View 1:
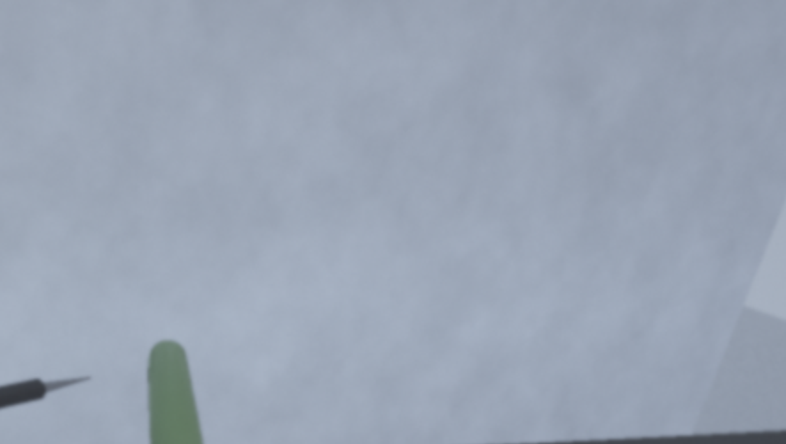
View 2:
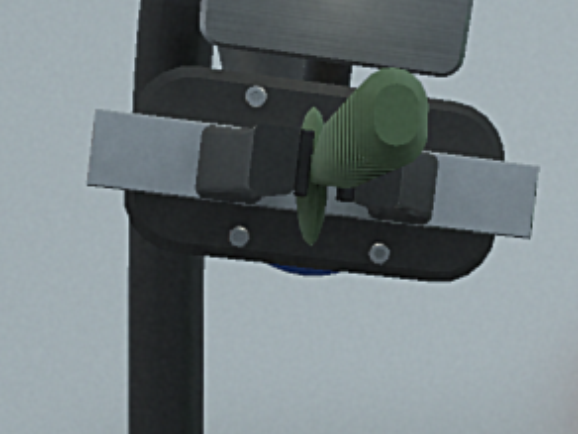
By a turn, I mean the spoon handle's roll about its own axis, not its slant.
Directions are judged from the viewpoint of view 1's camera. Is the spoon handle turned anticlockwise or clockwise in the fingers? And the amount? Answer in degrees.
6° clockwise
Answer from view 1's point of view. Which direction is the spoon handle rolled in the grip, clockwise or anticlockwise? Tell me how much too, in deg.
6° clockwise
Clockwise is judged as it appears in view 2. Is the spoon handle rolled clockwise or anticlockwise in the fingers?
Anticlockwise
